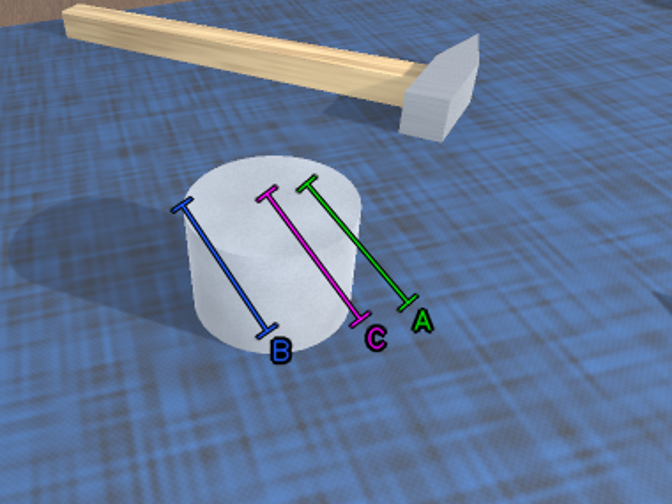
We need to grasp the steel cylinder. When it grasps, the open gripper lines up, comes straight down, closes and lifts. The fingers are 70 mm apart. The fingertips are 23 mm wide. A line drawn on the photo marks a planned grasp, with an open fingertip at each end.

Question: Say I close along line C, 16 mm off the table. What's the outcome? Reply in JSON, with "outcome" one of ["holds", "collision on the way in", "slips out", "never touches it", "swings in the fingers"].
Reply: {"outcome": "holds"}
